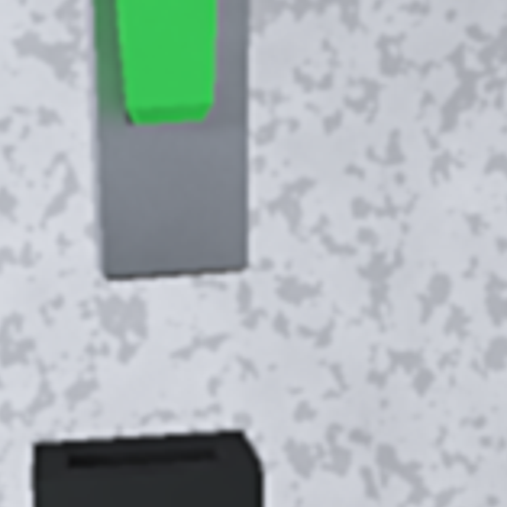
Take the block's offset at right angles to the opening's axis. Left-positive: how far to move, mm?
4 mm
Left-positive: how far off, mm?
-4 mm
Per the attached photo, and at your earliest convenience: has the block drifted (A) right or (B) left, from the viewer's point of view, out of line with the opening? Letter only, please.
A
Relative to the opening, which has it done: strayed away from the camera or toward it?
away
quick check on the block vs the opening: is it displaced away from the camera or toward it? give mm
away from the camera, 5 mm
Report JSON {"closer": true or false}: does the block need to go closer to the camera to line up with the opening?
{"closer": true}
